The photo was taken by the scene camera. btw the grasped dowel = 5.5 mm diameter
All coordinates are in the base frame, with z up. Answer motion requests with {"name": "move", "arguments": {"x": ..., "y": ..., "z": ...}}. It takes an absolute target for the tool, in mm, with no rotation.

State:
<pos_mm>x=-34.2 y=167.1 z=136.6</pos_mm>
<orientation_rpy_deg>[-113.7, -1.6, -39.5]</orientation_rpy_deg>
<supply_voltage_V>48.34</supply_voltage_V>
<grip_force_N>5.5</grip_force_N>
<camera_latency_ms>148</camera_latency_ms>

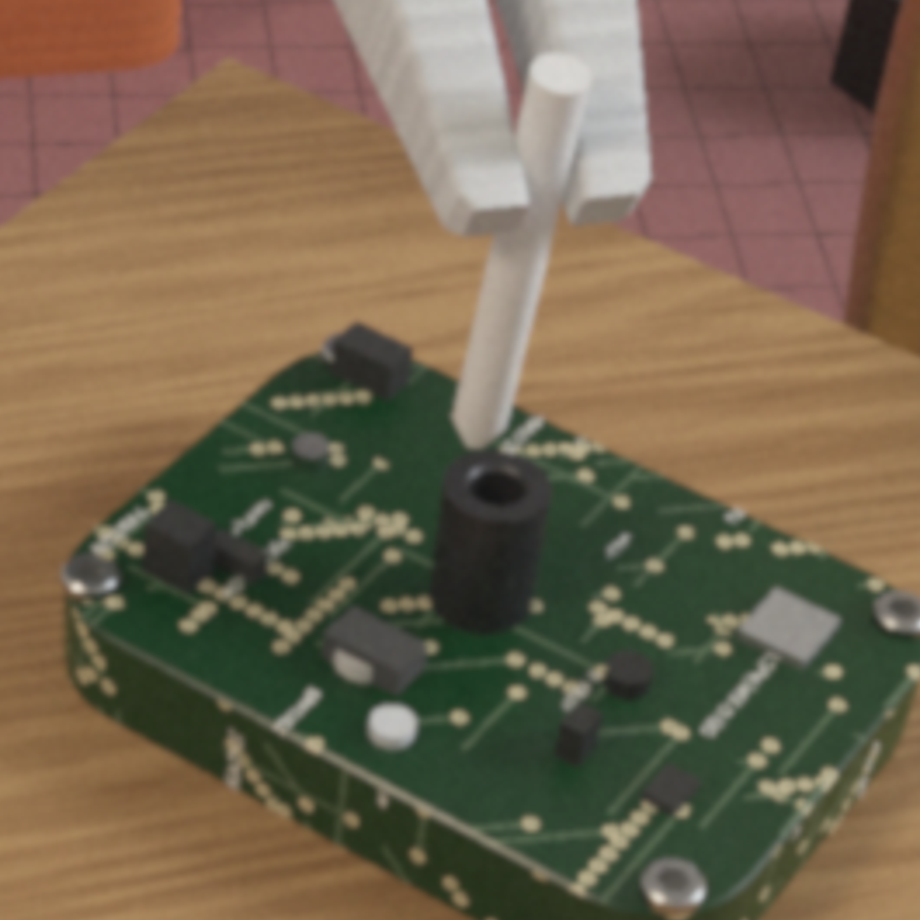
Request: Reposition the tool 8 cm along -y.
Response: {"name": "move", "arguments": {"x": -34.2, "y": 87.1, "z": 136.6}}

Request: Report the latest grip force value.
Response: 5.5 N
